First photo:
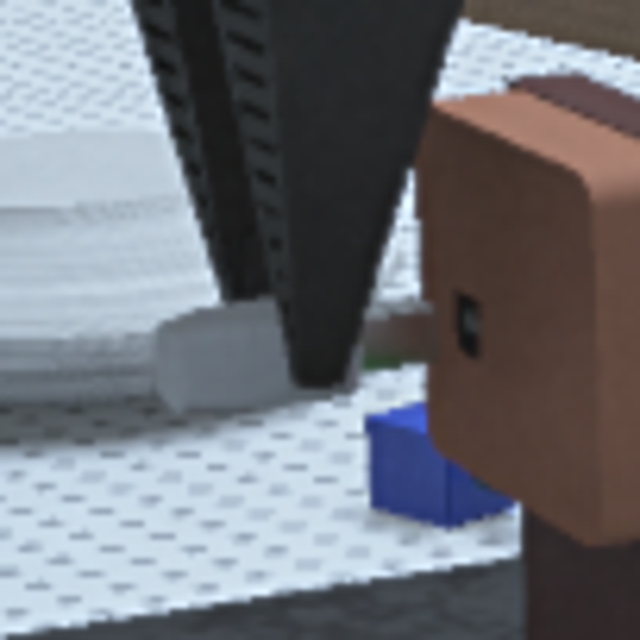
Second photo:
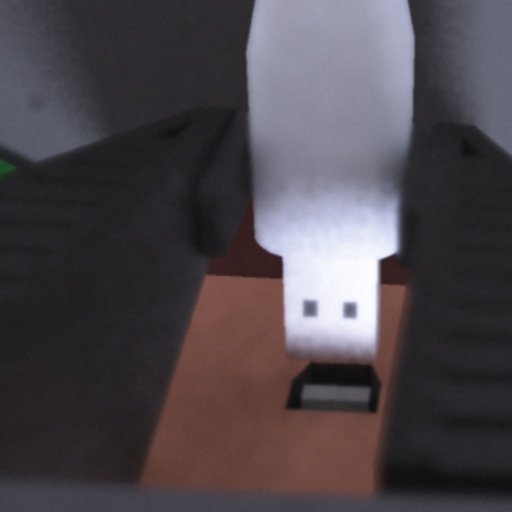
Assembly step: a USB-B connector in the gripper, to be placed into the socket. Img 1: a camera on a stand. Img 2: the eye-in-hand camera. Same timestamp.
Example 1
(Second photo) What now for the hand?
It's lined up and straight, so push it straight in.
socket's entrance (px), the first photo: (468, 325)
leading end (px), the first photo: (428, 329)
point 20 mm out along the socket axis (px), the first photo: (322, 346)
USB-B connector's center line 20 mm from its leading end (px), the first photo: (282, 351)
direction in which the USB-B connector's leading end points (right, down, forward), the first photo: [0.90, -0.22, 0.37]
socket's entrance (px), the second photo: (336, 386)
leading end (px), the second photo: (336, 340)
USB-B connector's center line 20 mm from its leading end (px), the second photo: (334, 145)
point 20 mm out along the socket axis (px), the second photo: (336, 201)
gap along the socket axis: 0.0054 m
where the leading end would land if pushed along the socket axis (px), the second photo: (336, 387)
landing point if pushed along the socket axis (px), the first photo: (467, 324)

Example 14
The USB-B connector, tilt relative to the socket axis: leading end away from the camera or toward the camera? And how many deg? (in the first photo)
1 degree away

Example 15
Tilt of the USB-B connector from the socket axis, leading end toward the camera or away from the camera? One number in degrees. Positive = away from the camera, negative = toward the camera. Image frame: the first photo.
1

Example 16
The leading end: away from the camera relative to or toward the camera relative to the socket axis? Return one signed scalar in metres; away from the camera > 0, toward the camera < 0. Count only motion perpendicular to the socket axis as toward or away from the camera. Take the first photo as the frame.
0.0000
